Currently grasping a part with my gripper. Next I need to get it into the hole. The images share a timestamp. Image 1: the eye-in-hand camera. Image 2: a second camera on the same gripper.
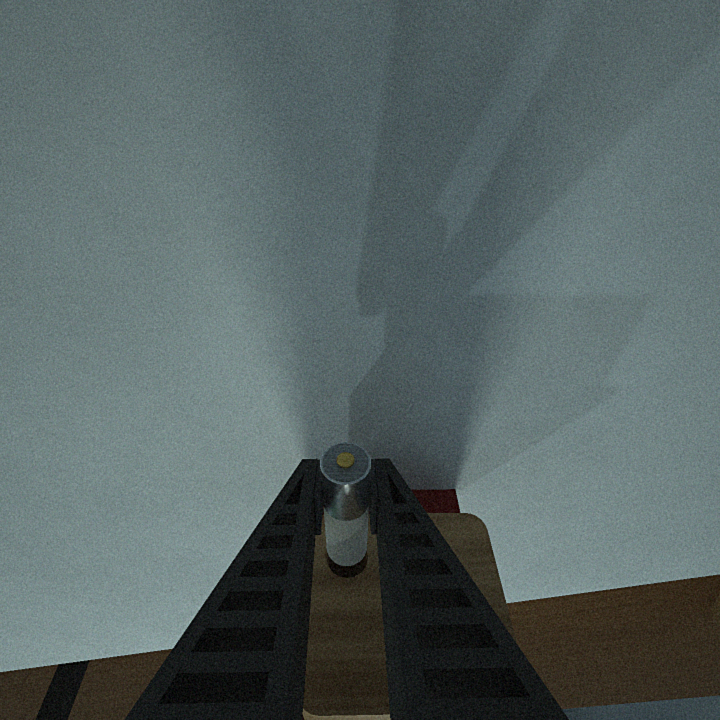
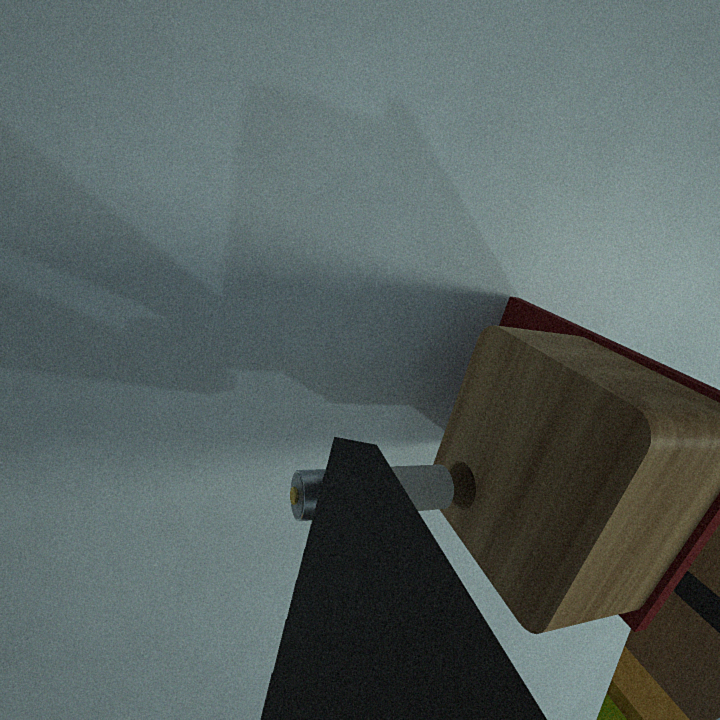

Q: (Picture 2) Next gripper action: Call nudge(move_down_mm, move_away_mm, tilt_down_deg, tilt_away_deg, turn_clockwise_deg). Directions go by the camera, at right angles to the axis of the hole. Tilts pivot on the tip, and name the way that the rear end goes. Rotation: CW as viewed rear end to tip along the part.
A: nudge(-0.1, -0.1, 0, 0, 0)
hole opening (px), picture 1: [347, 556]
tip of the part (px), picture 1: [346, 546]
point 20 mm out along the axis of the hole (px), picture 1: [347, 528]
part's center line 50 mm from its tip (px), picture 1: [345, 461]
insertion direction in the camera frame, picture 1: [-0.01, 0.75, 0.66]
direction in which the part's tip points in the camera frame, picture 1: [-0.01, 0.75, 0.67]
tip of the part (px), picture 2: [441, 486]
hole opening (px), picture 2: [460, 485]
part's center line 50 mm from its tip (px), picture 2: [296, 495]
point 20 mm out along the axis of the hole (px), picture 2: [409, 487]
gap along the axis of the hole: 8 mm
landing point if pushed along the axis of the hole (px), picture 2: [460, 485]
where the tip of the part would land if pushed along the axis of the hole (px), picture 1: [346, 556]
